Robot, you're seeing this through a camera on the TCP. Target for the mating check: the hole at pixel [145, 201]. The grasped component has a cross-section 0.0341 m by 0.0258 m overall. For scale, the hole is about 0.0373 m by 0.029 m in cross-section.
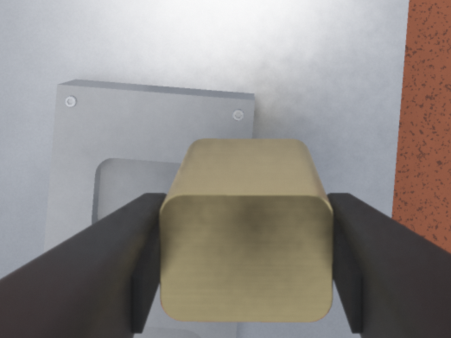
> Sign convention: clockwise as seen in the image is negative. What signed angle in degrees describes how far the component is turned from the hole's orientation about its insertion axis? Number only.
5

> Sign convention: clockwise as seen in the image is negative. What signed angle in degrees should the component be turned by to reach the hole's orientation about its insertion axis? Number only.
-5

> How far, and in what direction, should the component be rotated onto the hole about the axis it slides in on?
5 degrees clockwise

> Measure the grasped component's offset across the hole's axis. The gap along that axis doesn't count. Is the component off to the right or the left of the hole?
It's off to the right.

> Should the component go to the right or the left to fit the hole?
It should go to the left.

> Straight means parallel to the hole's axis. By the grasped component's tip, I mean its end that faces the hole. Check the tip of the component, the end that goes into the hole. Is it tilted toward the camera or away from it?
Toward the camera

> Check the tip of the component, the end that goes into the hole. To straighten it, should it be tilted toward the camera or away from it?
Away from it

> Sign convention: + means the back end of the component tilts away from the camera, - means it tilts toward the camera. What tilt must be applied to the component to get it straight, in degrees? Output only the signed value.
-3

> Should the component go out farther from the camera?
Yes

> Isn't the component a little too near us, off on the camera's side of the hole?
Yes

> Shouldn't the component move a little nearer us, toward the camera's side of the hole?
No
